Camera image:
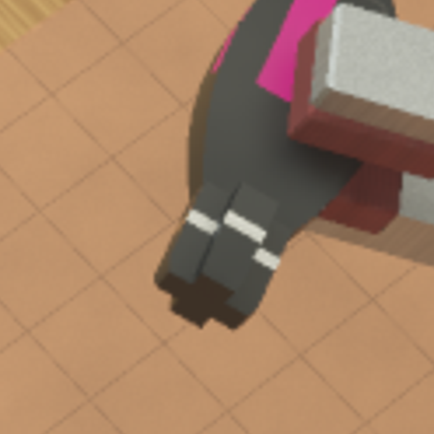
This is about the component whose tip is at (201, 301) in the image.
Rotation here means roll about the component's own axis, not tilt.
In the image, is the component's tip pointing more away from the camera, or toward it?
Toward
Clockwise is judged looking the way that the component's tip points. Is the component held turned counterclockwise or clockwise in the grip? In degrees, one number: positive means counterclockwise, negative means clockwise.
-1
